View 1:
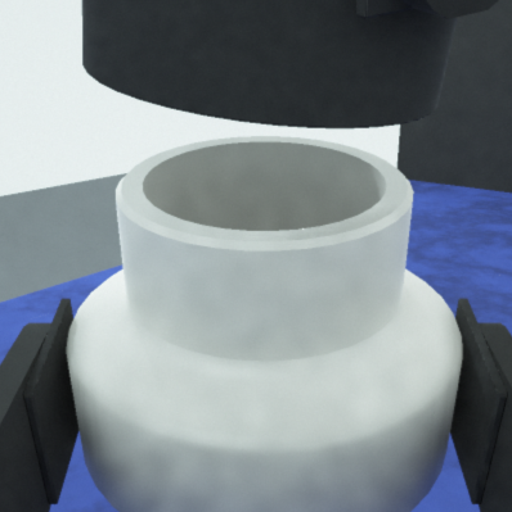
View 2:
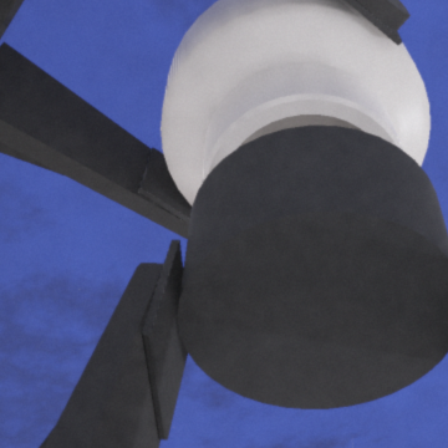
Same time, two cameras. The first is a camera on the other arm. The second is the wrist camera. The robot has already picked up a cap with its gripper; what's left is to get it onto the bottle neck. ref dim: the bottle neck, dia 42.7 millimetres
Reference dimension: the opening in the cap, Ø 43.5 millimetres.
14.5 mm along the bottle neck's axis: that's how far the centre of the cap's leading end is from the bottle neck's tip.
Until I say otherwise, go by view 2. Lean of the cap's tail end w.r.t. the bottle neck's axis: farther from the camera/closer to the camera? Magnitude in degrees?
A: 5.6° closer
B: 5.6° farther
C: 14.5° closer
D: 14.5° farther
B

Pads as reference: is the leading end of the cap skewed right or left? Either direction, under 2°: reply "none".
left

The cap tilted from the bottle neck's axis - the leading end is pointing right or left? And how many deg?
3.7° right

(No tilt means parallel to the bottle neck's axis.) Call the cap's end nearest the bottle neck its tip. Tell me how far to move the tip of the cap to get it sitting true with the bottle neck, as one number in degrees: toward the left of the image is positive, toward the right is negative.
3.7°
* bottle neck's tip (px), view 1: (264, 180)
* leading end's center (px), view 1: (262, 78)
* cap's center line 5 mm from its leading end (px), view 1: (266, 39)
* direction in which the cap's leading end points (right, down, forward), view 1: [-0.11, 0.87, 0.48]
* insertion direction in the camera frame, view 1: [0.00, 0.86, 0.51]
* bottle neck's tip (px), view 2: (307, 192)
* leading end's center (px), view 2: (316, 231)
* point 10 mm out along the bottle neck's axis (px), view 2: (312, 219)
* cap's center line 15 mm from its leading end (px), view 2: (320, 287)
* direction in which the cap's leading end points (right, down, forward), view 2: [-0.06, -0.66, 0.75]
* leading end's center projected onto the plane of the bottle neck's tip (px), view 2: (309, 192)
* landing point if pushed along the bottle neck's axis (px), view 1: (262, 179)

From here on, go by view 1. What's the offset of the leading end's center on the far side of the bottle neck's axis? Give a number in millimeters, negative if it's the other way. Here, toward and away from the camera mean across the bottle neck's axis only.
+0.2

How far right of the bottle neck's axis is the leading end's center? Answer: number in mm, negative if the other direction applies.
-0.3
